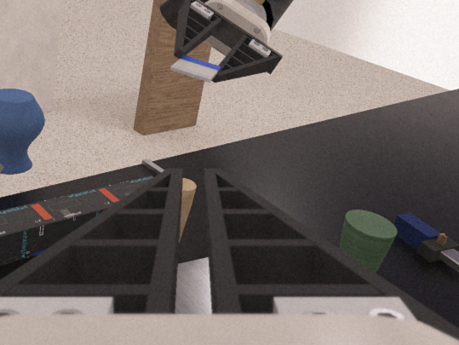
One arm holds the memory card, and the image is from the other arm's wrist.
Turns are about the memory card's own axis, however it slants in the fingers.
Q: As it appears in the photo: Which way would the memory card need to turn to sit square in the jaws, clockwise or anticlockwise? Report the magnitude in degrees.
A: clockwise, 17°
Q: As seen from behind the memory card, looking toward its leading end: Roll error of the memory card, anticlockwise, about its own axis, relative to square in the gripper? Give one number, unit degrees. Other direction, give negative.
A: -17
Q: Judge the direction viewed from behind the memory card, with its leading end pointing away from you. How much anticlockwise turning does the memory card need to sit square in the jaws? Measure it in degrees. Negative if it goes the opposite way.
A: 17
